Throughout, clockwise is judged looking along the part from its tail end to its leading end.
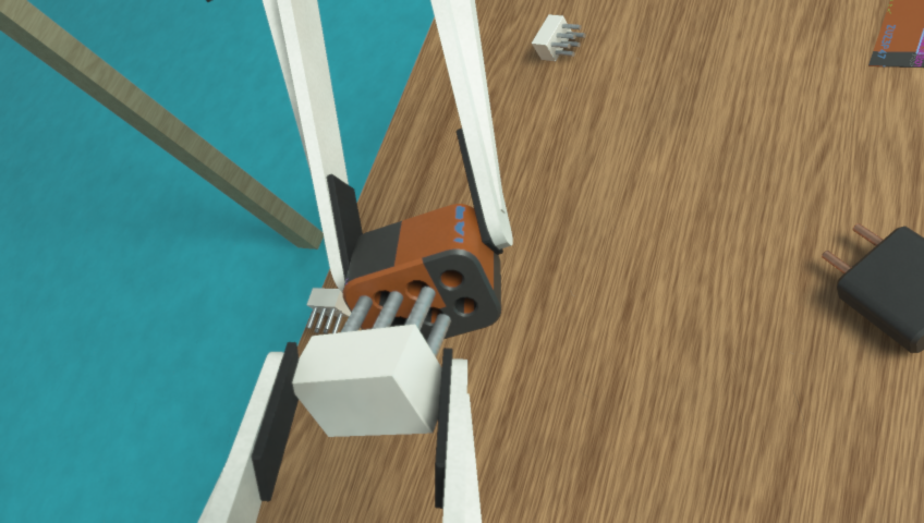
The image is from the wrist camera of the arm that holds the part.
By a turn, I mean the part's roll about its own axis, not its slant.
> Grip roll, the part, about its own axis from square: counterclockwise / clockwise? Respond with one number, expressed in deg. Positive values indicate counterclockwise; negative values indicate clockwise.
26
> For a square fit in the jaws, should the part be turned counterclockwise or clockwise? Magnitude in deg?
26 degrees clockwise
